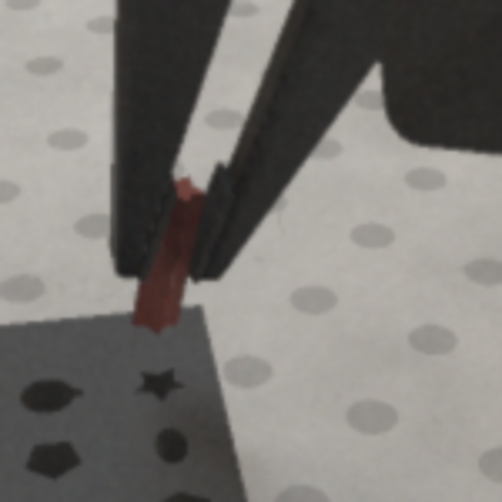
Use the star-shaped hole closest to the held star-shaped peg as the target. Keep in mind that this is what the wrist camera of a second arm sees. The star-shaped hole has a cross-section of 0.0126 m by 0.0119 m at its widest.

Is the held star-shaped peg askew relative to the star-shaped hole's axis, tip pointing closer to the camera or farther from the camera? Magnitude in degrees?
Closer, 1°
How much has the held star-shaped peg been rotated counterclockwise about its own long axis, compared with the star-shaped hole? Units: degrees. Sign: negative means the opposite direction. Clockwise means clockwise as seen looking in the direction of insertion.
7
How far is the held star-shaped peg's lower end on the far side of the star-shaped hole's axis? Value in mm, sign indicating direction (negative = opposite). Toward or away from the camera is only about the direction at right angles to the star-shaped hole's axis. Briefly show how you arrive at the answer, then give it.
Tip at (152, 320), star-shaped hole at (159, 383)
Gap along the axis ≈ 18.1 mm
Pushed straight in, it lands at (156, 383)
Its miss has a component of 1.0 px farther from the camera
Scale that way ≈ 2.73 px/mm
Offset = 1.0 / 2.73 = 0.4 mm
=> 0.4
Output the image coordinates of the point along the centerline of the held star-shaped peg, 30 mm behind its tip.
(176, 205)
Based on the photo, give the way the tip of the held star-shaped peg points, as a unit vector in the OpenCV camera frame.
[-0.24, 0.72, 0.65]
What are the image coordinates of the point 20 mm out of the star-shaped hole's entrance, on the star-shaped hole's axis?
(154, 314)
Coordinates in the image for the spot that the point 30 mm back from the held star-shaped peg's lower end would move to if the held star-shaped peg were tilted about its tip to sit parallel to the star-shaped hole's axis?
(143, 204)
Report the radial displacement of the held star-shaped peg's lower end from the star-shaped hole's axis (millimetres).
0.7 mm
